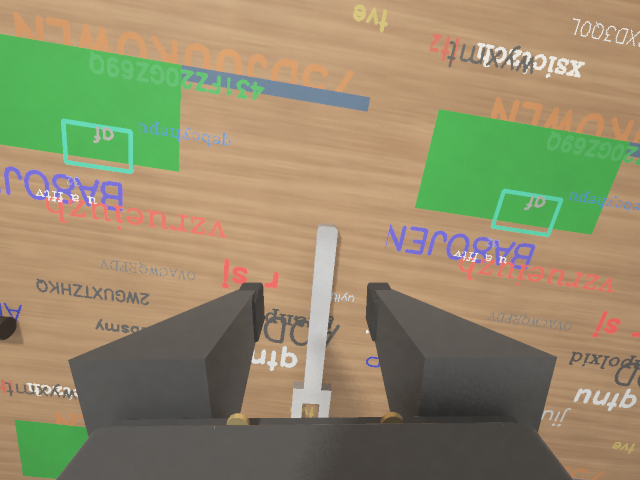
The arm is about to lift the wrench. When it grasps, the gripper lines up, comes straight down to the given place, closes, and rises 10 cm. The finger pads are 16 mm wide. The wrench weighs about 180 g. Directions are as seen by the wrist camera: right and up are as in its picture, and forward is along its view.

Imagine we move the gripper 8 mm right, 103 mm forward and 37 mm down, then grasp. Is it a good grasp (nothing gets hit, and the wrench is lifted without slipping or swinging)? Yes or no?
Yes

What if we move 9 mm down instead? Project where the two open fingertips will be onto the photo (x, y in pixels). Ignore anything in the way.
[264, 320] and [366, 320]

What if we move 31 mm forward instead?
[274, 290] and [358, 290]

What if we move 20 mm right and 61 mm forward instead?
[311, 283] and [383, 283]

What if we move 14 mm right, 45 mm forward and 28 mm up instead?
[301, 239] and [379, 239]

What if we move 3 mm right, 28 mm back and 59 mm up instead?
[257, 152] and [384, 153]

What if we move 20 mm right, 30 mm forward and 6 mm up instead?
[311, 279] and [395, 279]

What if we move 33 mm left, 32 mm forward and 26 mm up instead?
[213, 242] and [297, 242]

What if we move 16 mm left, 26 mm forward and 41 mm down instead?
[242, 369] and [328, 369]
